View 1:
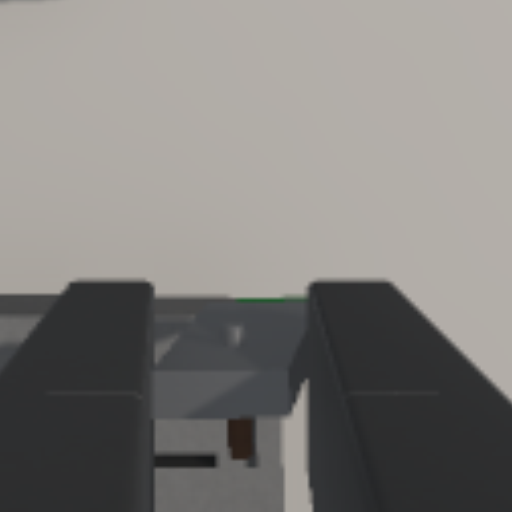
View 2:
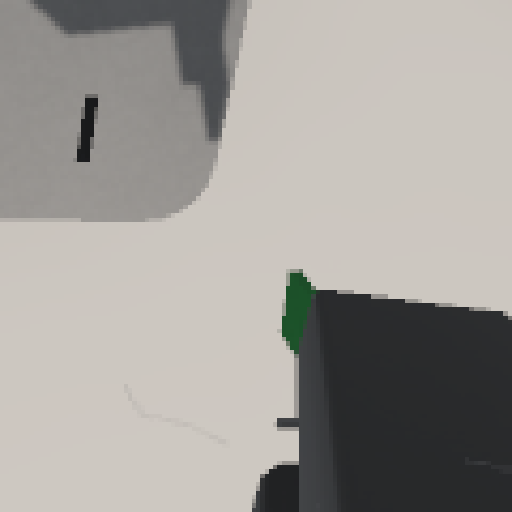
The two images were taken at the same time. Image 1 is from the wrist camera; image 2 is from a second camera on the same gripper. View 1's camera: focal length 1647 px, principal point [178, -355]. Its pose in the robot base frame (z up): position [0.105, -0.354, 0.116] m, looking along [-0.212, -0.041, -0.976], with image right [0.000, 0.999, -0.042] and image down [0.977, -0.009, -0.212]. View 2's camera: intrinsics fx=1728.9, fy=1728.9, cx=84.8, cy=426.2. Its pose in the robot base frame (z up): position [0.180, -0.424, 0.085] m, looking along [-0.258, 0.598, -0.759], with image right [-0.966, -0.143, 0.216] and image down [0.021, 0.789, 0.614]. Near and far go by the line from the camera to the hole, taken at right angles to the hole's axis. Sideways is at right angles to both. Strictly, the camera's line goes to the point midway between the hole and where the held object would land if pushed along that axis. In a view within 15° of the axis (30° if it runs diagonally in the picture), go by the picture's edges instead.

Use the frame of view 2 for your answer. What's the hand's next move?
Swing the gripped object's back end 3.9 deg left and 6.2 deg away from the camera, pivoting on its leading end. Twist it 2.9 deg clockwise, as seen from its back end. Move the gripped object 8.3 mm left and 14.7 mm toward the camera. Then slide it straight in.
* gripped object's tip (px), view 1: [275, 303]
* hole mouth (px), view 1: [182, 460]
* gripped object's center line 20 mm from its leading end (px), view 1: [242, 356]
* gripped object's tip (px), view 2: [289, 301]
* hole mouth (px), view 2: [87, 129]
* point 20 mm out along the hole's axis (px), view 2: [147, 263]
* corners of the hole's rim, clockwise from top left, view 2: [85, 95], [99, 96], [88, 162], [75, 162]
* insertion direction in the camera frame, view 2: [-0.22, -0.61, 0.76]
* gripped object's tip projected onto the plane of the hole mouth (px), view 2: [242, 215]
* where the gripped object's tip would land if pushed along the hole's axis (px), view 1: [273, 275]
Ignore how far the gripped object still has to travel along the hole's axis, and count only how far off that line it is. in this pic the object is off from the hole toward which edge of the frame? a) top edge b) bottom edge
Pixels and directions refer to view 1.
a
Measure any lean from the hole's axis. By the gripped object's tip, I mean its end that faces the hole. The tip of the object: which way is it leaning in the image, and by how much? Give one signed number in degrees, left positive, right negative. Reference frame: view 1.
-7.3°
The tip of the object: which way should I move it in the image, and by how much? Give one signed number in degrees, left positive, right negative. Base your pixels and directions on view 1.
7.3°
